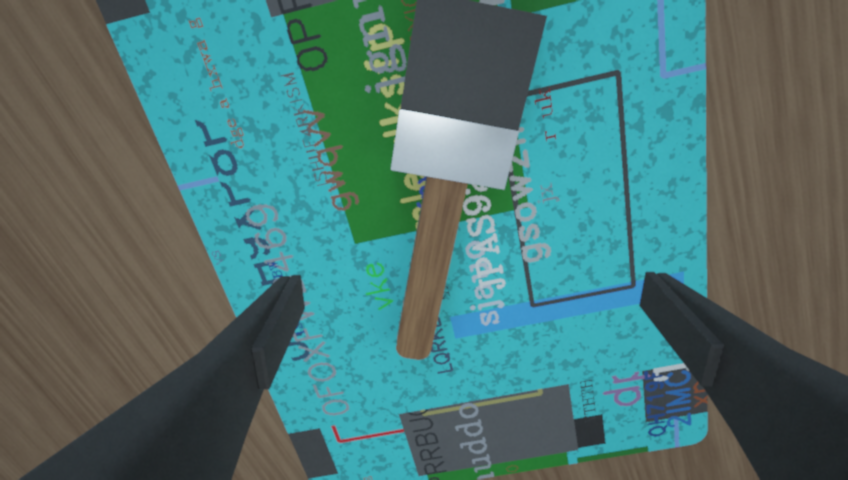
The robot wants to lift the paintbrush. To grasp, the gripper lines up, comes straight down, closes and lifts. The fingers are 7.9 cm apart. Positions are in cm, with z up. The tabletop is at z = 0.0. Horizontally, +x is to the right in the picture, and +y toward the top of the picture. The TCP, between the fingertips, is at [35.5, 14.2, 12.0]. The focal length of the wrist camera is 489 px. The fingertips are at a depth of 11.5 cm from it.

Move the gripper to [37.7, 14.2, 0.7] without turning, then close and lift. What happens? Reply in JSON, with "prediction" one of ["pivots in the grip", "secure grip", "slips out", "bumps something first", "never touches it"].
{"prediction": "bumps something first"}

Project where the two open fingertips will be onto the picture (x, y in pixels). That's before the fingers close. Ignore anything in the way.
[410, 167] and [587, 165]

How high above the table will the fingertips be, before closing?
0.7 cm

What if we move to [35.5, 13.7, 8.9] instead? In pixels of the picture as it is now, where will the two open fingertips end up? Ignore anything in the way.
[329, 253] and [596, 250]

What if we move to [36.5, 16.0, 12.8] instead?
[333, 233] and [719, 229]

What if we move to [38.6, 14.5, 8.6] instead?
[431, 225] and [700, 222]

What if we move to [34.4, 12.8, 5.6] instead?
[316, 238] and [532, 236]
